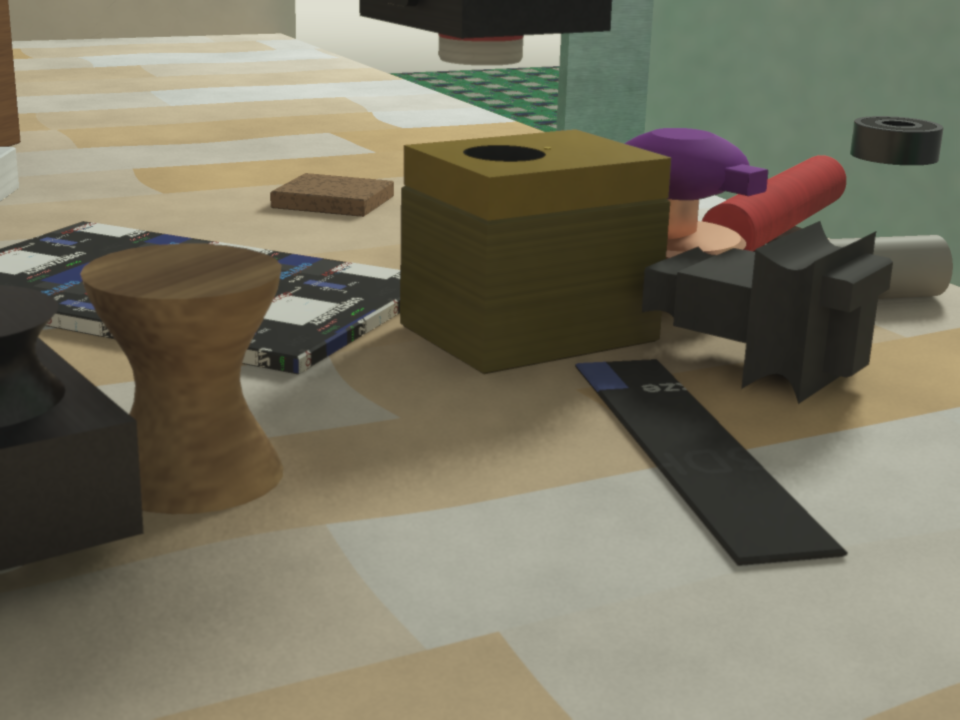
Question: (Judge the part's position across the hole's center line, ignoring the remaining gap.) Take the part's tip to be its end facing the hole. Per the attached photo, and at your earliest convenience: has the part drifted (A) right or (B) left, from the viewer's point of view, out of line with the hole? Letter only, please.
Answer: B
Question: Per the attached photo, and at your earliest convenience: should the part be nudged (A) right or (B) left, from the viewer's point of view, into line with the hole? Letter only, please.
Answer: A
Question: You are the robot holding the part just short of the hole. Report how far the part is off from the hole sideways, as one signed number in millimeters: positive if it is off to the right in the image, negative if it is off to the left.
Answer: -7 mm
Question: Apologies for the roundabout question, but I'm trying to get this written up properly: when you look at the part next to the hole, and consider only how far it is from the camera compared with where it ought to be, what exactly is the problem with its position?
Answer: It's too close to the camera
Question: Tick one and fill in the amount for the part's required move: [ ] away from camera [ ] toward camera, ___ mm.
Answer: Away from camera, 8 mm
